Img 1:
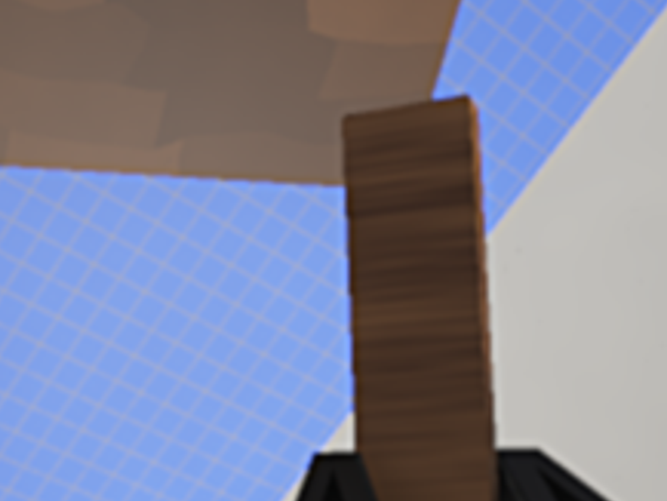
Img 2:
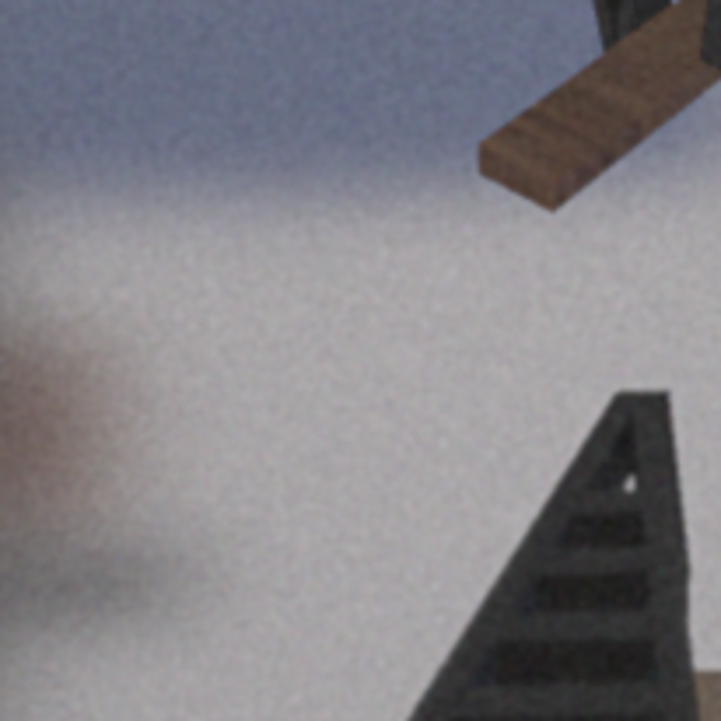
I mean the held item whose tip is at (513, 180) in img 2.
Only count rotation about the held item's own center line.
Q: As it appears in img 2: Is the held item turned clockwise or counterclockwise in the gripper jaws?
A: clockwise
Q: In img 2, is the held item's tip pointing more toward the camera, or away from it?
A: toward
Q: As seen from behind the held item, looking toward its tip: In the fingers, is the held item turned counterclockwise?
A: yes
